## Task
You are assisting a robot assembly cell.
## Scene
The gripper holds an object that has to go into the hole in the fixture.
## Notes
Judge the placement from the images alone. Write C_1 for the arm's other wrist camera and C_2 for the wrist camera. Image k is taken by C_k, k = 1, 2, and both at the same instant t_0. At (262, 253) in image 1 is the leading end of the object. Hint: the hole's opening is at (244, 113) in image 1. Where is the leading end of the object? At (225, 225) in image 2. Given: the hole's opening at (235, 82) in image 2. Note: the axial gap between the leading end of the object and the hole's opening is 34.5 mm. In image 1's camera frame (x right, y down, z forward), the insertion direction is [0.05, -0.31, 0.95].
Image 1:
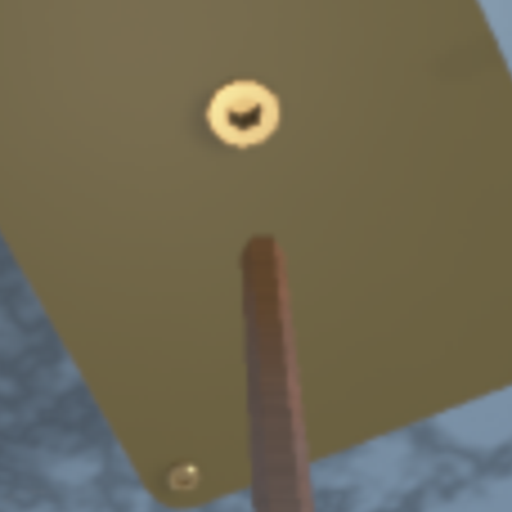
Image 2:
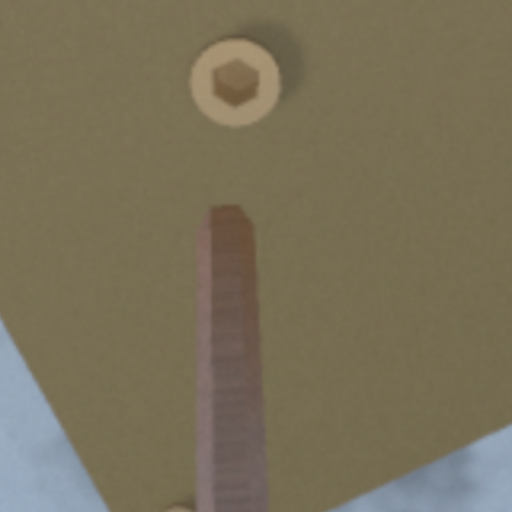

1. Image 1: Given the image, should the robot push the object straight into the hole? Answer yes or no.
No. Swing the object's rear end 8° farther from the camera, pivoting on its tip. Twist it 24° counterclockwise, as seen from its rear end. Move the object 1 mm right and 1 mm farther from the camera. Then push it straight in.
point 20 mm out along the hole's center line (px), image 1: (258, 191)
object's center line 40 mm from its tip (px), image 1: (278, 452)
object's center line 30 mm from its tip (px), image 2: (232, 458)
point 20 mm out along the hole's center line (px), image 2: (224, 154)
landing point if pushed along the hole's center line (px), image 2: (245, 89)
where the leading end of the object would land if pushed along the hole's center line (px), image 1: (236, 109)
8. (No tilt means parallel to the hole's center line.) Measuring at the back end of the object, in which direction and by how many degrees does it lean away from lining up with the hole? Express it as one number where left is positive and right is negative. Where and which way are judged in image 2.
-5°
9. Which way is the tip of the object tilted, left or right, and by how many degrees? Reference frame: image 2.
Left, 5 degrees
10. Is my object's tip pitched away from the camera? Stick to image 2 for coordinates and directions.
No.
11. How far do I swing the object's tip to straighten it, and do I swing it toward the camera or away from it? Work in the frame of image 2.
7°, away from the camera
